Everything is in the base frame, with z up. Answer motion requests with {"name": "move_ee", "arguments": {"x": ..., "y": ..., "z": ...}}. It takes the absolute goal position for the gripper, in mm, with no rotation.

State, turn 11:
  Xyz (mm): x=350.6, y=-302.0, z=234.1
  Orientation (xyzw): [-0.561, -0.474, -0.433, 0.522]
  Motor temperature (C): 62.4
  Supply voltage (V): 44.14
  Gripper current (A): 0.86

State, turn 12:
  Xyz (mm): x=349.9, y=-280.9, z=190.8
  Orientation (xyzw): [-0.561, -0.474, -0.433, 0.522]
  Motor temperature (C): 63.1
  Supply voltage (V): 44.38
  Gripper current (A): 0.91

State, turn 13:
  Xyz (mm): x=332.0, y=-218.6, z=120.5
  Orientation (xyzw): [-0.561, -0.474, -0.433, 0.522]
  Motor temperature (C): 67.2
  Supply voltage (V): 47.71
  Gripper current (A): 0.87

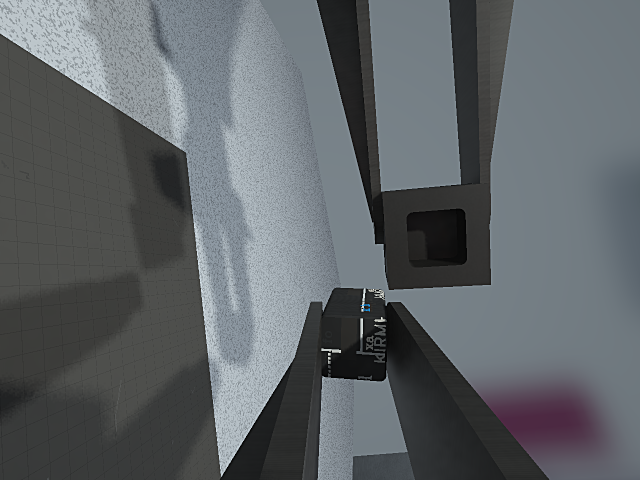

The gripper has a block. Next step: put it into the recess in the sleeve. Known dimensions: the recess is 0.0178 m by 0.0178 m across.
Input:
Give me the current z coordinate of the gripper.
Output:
120.5 mm
